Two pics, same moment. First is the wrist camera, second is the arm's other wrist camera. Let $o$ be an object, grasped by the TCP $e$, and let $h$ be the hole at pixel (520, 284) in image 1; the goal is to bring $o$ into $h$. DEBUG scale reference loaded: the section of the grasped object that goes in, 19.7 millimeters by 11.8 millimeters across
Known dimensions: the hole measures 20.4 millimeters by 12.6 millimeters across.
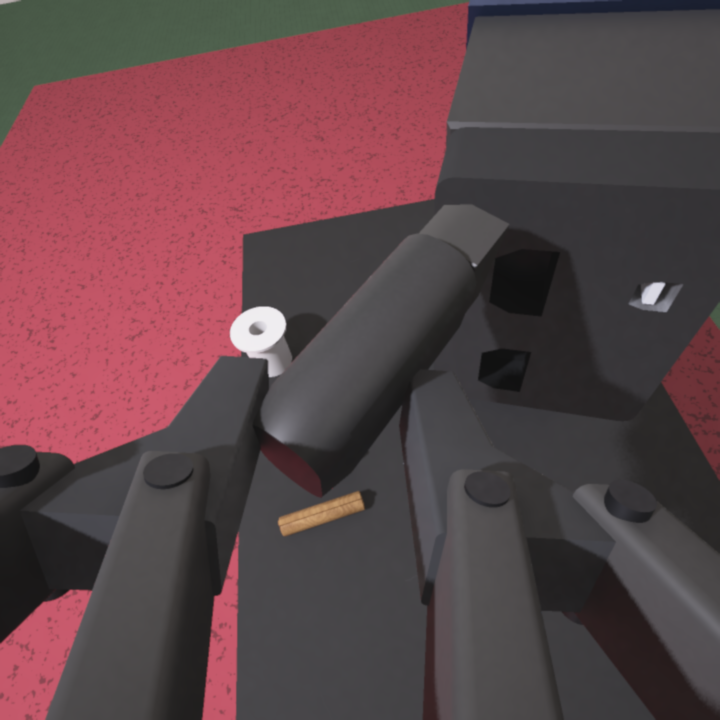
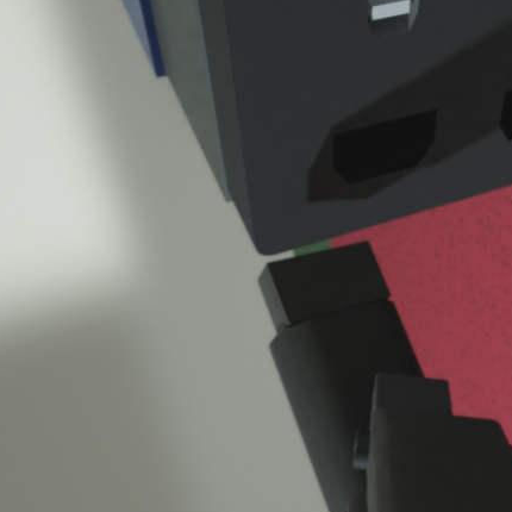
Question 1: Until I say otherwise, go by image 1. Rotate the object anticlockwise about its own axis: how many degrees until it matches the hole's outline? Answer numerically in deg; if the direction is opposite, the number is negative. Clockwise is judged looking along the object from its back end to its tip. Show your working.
Across its tip, its midline runs from (437, 232) to (493, 262)
Matched to the hole, that would run from (437, 237) to (494, 258)
So it's rolled about 11° clockwise
Answer: +11
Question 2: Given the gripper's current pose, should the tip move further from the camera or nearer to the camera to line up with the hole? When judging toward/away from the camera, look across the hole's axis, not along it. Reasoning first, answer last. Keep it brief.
Image 1: tip at (464, 247), hole at (520, 284)
Image 2: tip at (309, 264), hole at (385, 149)
Let g be the gap along the axis, d the offset away from image 1's camera, and s the offset to the right in image 1
s ≈ -11.8 mm
In image 1 it looks -6.2 mm out along the axis: 0.72 g + 0.69 d + 0.05 s = -6.2
In image 2 it looks -22.8 mm across the axis (right is positive): 0.88 d + 0.48 s = -22.8
Solving: g = 10.9 mm, d = -19.5 mm
Answer: further
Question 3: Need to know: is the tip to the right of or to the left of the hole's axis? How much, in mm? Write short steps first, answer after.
Tip at (464, 247), hole at (520, 284)
Gap along the axis ≈ 11.0 mm
Pushed straight in, it lands at (472, 208)
Its miss has a component of 58.2 px to the left
Scale that way ≈ 4.91 px/mm
Offset = 58.2 / 4.91 = 11.9 mm
Answer: left, 11.9 mm
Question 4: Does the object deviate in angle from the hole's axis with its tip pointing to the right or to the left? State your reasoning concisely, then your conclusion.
Tip at (464, 247)
50 mm back along its center line: (290, 460)
If it were straight, that would be at (414, 511)
The difference has a component of 132.1 px to the left
At about 7.16 px/mm, that's 132.1 / 7.16 = 18.4 mm
Its back end leans asin(18.4 / 50) = 22° that way, so its tip points to the right
Answer: right
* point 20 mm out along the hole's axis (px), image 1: (513, 356)
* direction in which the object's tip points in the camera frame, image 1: [0.58, -0.71, 0.40]
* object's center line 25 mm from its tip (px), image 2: (359, 394)
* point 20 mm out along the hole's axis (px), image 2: (434, 221)
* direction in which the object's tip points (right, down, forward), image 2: [-0.37, -0.90, 0.23]
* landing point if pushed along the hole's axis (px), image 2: (287, 223)
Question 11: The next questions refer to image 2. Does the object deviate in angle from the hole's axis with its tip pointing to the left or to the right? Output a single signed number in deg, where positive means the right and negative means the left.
+8
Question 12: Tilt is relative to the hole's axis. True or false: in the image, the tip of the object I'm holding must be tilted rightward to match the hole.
False
